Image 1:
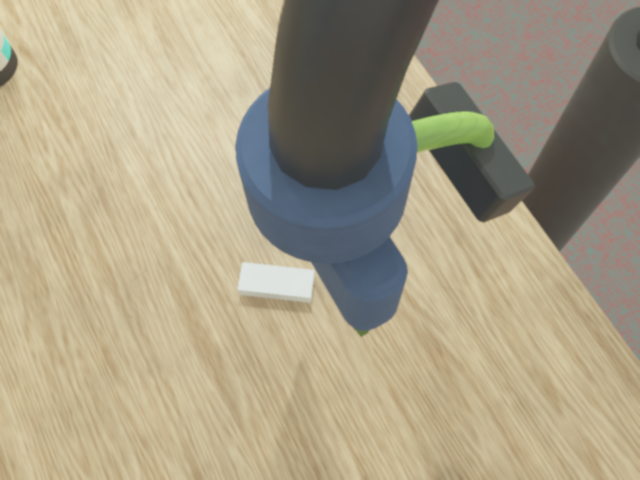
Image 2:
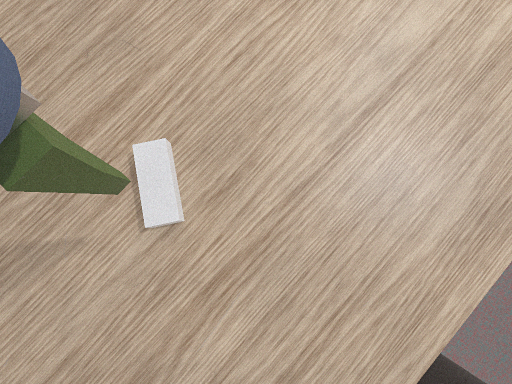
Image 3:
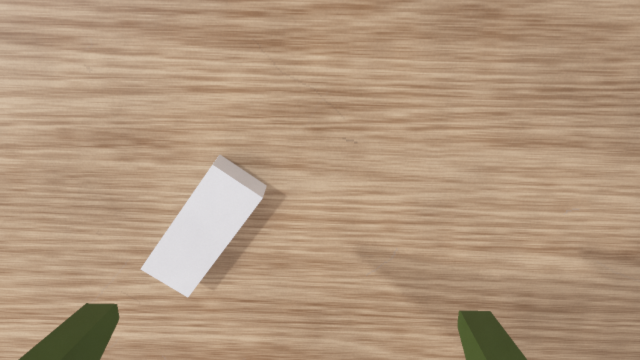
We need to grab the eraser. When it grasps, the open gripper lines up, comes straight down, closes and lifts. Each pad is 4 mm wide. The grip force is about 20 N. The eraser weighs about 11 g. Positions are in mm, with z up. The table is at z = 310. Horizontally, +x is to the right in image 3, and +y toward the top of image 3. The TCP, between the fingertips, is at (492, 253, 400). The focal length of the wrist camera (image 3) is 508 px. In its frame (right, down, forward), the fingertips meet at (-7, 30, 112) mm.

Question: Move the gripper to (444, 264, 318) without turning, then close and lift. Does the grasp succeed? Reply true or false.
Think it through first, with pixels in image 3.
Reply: Open fingertips: (74, 147) and (278, 149)
Their height above the table: 8 mm
Way in: clear.
Between the pads: nothing. They close 3 mm to the side of it.
Answer: false

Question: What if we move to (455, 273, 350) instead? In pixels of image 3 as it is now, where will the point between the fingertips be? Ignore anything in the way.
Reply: (178, 152)

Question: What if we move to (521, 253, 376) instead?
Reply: (405, 259)
